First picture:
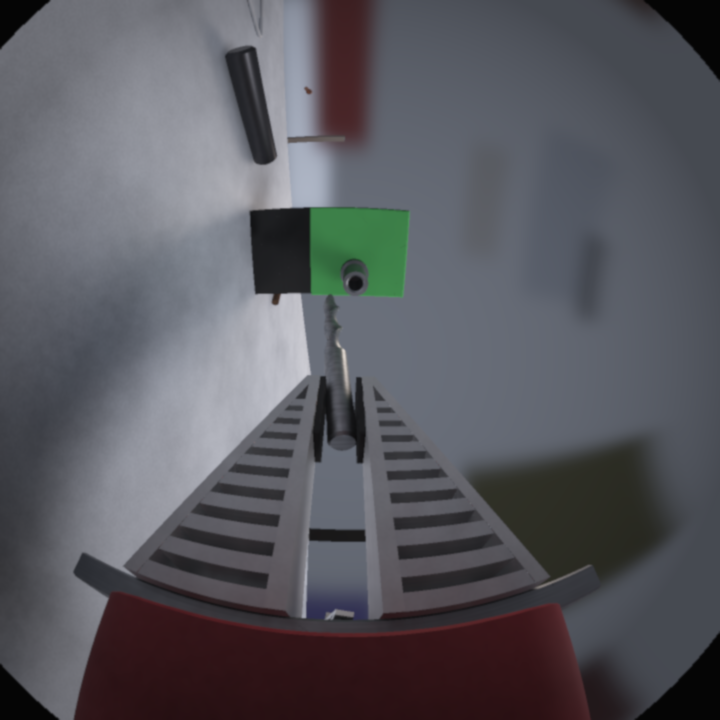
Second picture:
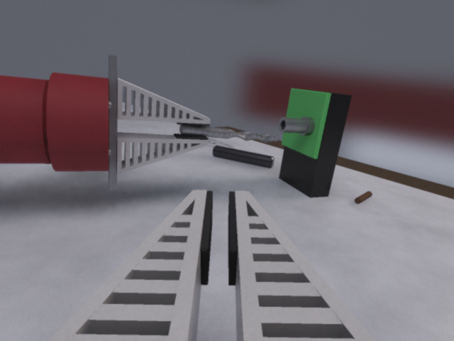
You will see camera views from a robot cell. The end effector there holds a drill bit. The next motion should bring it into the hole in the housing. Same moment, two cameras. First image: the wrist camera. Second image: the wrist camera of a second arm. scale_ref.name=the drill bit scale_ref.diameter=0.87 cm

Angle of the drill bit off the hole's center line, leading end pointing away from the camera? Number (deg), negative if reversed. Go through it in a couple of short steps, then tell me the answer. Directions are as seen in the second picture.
If it were straight, the drill bit would be seen about 57° from end-on
It's seen about 52° from end-on
Its tail end leans 57 - 52 = 5° toward the camera, so its leading end points away from the camera
=> 5
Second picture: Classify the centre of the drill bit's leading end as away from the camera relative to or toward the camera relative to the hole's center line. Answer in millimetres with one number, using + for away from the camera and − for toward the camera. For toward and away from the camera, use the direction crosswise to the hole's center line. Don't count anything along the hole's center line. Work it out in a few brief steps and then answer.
The second picture: leading end at [275, 139], hole at [282, 124]
The first picture: leading end at [331, 301], hole at [355, 284]
Let g be the gap along the axis, d the offset away from the second picture's camera, and s the offset downward in the second picture
s ≈ 14.6 mm
In the second picture it looks 5.7 mm out along the axis: 0.83 g + 0.56 d - 0.02 s = 5.7
In the first picture it looks 7.9 mm out along the axis: 0.26 g - 0.97 d + 0.04 s = 7.9
Solving: g = 10.4 mm, d = -4.7 mm
=> -4.7
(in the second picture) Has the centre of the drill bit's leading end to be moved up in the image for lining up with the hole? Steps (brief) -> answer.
Leading end at [275, 139], hole at [282, 124]
Gap along the axis ≈ 10.4 mm
Pushed straight in, it lands at [284, 139]
Its miss has a component of 14.8 px down in the image
Scale that way ≈ 1.02 px/mm
Offset = 14.8 / 1.02 = 14.5 mm
=> Yes
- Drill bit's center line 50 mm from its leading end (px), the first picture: [335, 350]
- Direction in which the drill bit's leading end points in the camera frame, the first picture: [-0.08, -0.56, 0.82]
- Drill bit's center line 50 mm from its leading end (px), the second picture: [230, 134]
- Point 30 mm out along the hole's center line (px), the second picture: [256, 123]
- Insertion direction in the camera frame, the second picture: [0.92, -0.01, 0.40]
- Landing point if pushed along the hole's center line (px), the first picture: [332, 295]
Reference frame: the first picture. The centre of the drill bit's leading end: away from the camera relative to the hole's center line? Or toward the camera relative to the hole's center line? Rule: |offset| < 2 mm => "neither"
Away
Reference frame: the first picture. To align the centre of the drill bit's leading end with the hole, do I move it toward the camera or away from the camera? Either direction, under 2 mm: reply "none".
Toward
